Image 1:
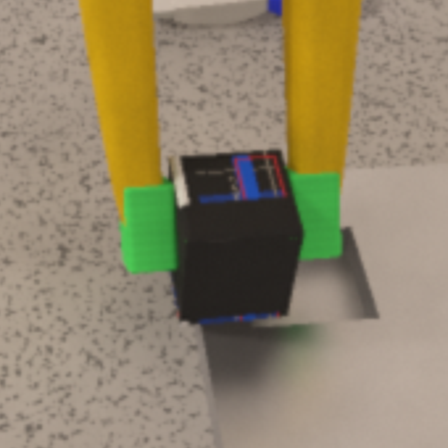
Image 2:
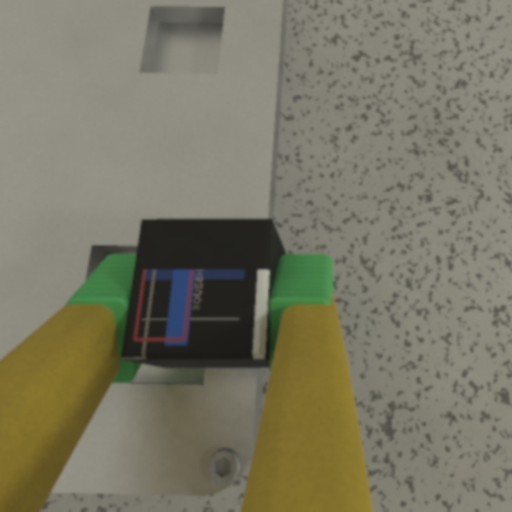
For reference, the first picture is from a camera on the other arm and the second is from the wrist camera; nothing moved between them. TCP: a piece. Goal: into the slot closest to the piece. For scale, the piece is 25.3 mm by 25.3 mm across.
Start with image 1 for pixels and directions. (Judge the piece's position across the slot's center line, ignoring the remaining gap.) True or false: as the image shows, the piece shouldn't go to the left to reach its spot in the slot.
True
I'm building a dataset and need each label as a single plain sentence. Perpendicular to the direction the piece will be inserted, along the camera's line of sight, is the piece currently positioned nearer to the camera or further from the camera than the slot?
It is positioned nearer to the camera.
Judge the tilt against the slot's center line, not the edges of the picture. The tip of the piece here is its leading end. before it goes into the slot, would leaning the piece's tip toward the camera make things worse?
no
